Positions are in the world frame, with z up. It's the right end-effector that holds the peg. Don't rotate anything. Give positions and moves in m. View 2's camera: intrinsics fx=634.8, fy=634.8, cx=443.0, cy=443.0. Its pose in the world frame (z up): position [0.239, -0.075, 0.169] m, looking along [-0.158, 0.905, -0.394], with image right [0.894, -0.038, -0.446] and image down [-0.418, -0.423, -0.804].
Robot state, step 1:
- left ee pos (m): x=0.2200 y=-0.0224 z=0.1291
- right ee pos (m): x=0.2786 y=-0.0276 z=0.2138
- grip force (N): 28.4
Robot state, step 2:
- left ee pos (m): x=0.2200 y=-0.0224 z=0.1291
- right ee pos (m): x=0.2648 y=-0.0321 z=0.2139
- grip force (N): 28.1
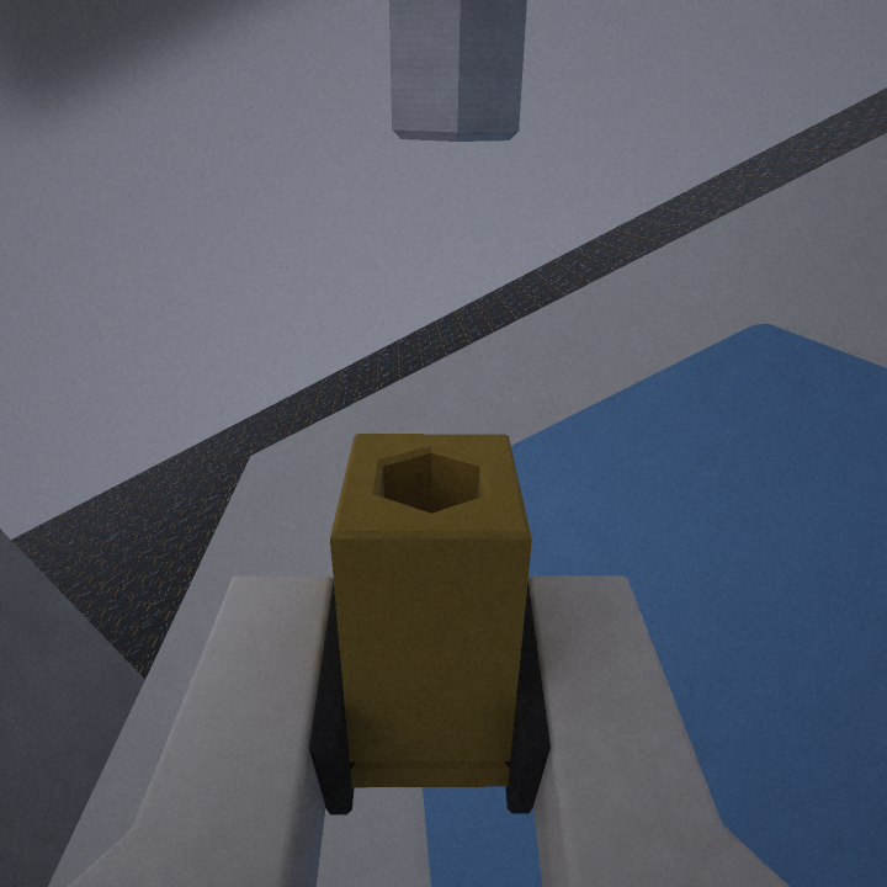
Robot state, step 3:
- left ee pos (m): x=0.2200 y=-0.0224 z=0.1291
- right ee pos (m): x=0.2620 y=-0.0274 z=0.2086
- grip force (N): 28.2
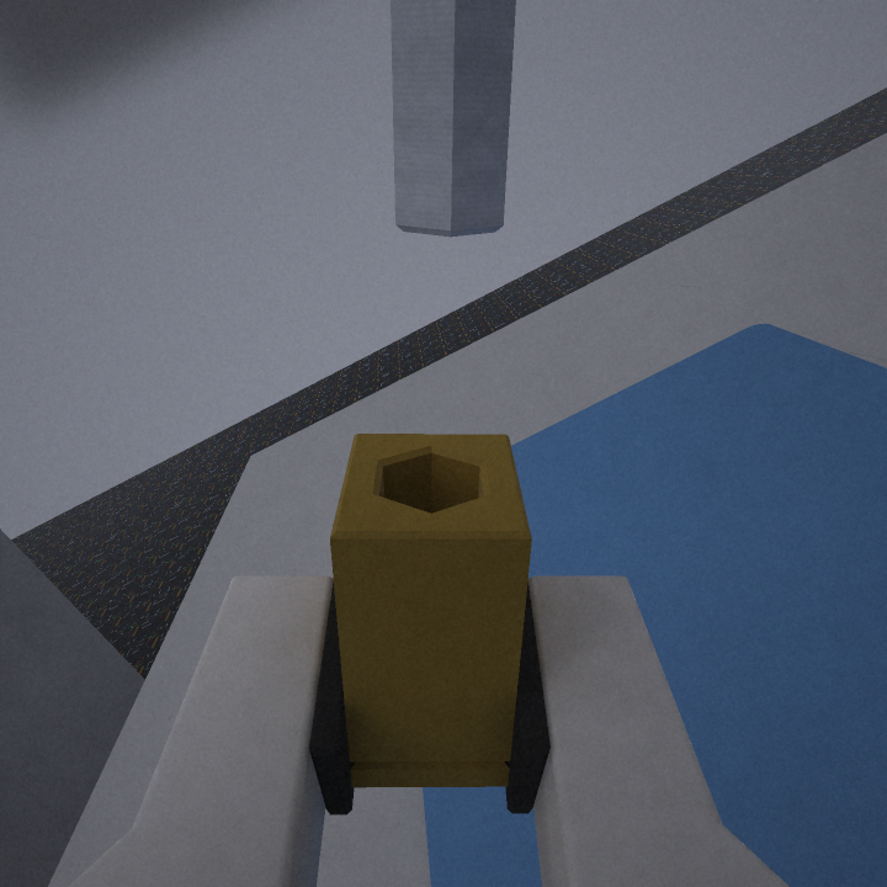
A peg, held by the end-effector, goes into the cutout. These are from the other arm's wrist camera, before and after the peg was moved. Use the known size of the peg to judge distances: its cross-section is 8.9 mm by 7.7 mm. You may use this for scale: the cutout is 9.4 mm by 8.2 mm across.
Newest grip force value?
28.2 N
